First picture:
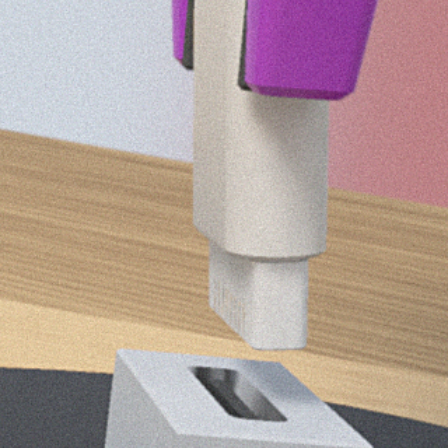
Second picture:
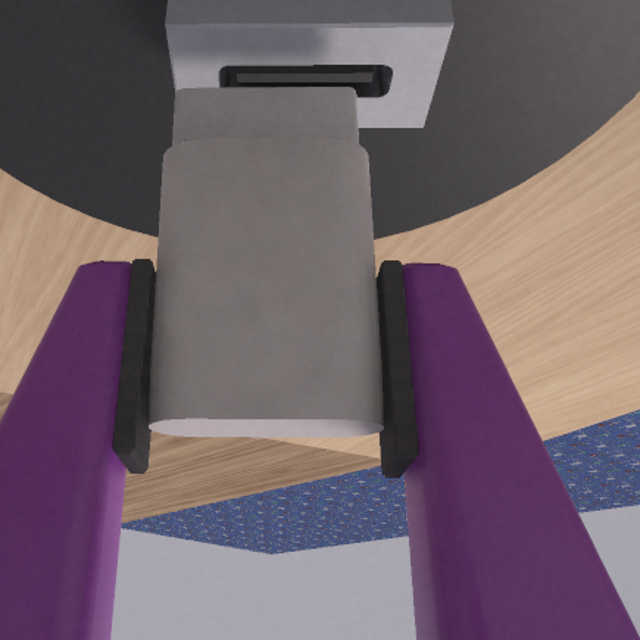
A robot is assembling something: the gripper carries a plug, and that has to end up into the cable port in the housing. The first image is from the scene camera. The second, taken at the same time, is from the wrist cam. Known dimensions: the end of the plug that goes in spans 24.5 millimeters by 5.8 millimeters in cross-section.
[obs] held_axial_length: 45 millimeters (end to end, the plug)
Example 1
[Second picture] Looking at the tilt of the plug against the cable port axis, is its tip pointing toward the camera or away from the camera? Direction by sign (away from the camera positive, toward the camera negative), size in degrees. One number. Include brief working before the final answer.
If it were straight, the plug would be seen about 45° from end-on
It's seen about 52° from end-on
Its tail end leans 52 - 45 = 7° away from the camera, so its tip points toward the camera
Final answer: -7
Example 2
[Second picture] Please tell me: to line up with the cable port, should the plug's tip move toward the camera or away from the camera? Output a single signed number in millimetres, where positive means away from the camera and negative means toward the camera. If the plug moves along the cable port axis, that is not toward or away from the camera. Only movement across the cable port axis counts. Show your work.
The second picture: tip at (265, 100), cable port at (304, 82)
The first picture: tip at (255, 326), cable port at (235, 392)
Let g be the gap along the axis, d the offset away from the second picture's camera, and s the offset to the right in the second picture
s ≈ -5.6 mm
In the second picture it looks 2.1 mm out along the axis: 0.69 g + 0.72 d + 0.03 s = 2.1
In the first picture it looks 7.4 mm out along the axis: 0.98 g - 0.06 d - 0.2 s = 7.4
Solving: g = 6.2 mm, d = -2.8 mm
Final answer: +2.8
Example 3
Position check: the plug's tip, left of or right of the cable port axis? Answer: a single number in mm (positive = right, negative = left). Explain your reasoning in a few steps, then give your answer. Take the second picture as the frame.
Tip at (265, 100), cable port at (304, 82)
Gap along the axis ≈ 6.3 mm
Pushed straight in, it lands at (265, 67)
Its miss has a component of 39.0 px left
Scale that way ≈ 7.01 px/mm
Offset = 39.0 / 7.01 = 5.6 mm
Final answer: -5.6
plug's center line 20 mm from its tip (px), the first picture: (257, 142)
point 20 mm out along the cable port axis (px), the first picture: (259, 205)
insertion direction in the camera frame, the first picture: [-0.11, 0.98, 0.17]
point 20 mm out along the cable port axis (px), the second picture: (307, 193)
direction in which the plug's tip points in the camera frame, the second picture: [0.01, -0.93, 0.35]
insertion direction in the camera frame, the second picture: [0.02, -0.89, 0.46]
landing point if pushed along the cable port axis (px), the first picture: (248, 382)
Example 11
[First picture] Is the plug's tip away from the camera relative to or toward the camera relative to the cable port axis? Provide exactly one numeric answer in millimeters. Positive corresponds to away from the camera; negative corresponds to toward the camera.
+6.1
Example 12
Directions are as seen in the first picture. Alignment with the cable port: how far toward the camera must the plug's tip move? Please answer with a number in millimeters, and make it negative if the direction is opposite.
+6.1
